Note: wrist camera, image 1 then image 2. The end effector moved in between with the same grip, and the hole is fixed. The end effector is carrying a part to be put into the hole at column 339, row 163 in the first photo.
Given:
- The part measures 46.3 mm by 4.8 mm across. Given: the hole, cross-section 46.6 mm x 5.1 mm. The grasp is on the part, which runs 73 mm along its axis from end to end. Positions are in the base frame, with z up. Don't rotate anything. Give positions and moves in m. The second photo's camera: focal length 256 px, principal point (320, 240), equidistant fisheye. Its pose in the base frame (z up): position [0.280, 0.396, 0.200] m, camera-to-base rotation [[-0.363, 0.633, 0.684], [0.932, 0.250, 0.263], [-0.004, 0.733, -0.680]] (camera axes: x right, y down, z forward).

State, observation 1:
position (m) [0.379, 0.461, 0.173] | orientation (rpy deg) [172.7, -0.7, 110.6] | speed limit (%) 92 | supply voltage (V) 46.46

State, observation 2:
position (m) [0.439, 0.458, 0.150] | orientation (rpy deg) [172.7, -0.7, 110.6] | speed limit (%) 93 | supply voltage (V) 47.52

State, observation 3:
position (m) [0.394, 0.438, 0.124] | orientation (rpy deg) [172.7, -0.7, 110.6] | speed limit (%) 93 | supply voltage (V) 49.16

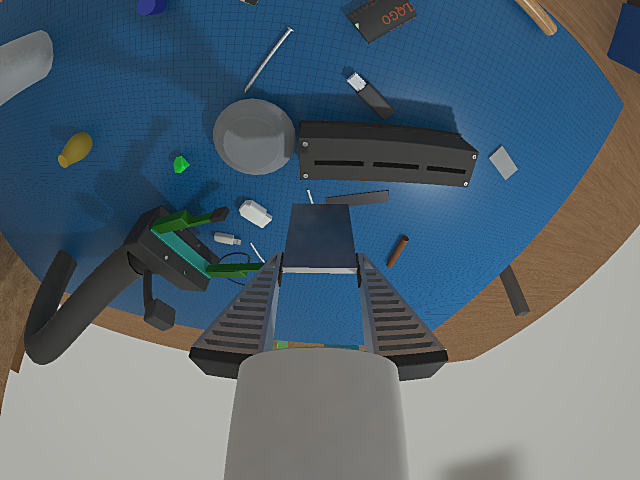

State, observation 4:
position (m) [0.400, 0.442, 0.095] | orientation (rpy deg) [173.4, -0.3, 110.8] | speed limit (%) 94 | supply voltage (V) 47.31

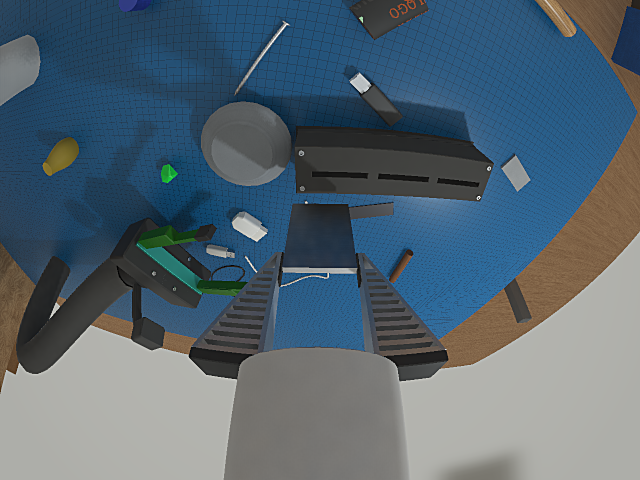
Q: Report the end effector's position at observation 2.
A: [0.439, 0.458, 0.150]
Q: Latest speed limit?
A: 94%
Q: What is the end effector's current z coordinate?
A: 0.095
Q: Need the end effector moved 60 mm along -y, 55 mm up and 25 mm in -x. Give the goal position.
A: [0.375, 0.382, 0.150]
